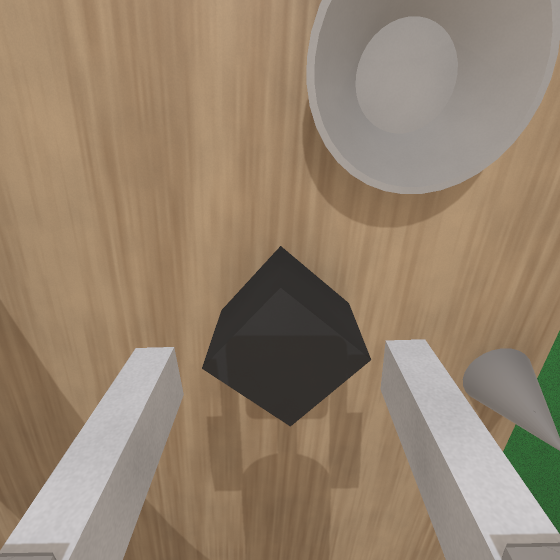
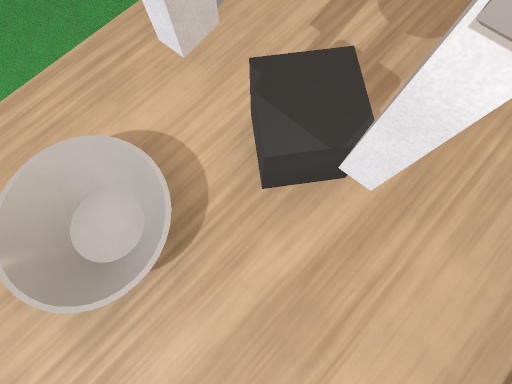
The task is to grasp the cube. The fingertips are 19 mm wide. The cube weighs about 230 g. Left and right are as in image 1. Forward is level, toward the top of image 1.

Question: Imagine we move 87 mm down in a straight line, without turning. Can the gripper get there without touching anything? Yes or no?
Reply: Yes
